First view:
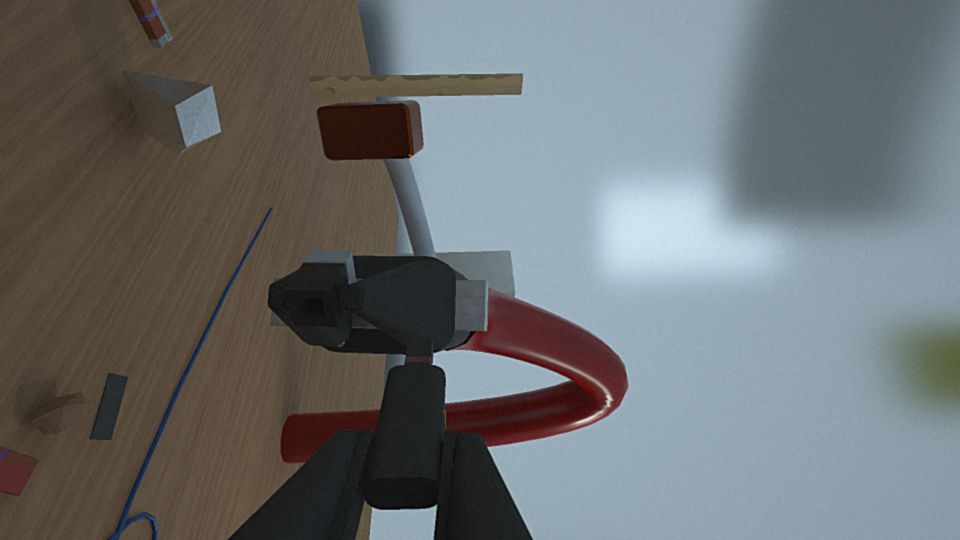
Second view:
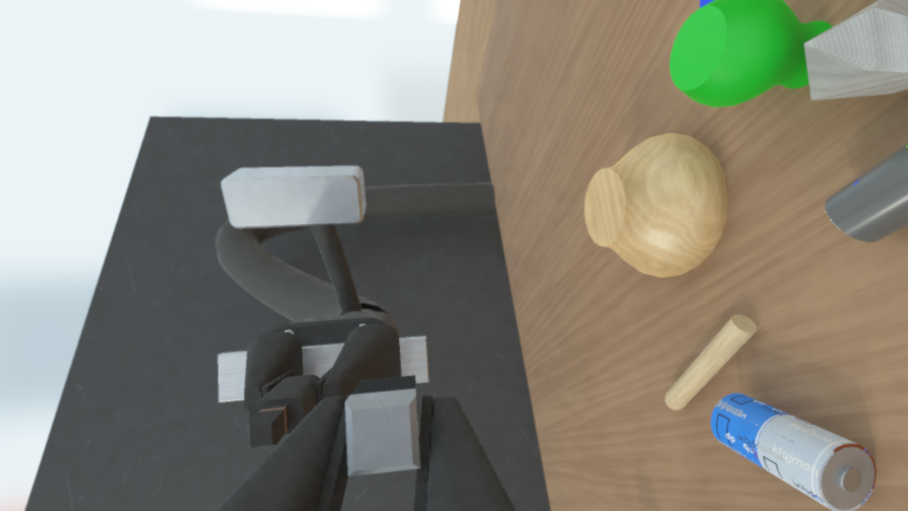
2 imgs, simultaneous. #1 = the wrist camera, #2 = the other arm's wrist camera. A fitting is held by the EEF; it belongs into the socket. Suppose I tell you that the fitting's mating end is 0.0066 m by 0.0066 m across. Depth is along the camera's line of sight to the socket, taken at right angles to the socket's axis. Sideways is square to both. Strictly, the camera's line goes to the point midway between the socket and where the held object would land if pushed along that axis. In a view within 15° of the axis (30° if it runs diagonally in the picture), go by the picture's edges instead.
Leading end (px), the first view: (421, 344)
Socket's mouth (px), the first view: (311, 308)
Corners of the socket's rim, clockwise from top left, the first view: (295, 298), (322, 298), (326, 319), (301, 318)
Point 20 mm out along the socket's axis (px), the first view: (283, 357)
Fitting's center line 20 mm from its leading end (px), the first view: (414, 396)
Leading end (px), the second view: (260, 435)
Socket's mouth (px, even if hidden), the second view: (390, 405)
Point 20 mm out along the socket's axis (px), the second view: (394, 388)
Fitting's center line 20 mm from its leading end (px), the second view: (282, 410)
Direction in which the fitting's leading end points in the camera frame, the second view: [0.15, -0.07, -0.99]
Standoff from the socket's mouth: 7.6 mm
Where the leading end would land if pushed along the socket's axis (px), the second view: (248, 445)
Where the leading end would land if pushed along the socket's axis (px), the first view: (424, 326)
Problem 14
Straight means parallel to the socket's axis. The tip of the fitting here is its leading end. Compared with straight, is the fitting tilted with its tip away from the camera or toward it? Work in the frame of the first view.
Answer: It's tilted with its tip away from the camera.
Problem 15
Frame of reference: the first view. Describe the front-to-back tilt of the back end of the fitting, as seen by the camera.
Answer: Leaning toward the camera
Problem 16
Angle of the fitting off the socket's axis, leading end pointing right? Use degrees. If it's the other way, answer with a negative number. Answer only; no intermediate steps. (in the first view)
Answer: -1
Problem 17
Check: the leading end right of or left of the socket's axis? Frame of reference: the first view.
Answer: Right
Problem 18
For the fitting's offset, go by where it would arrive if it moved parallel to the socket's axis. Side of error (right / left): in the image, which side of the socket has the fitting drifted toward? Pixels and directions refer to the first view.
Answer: Right
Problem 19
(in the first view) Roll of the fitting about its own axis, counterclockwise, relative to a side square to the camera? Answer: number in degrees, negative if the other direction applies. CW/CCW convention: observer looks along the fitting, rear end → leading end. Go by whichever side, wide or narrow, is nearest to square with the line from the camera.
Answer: 8
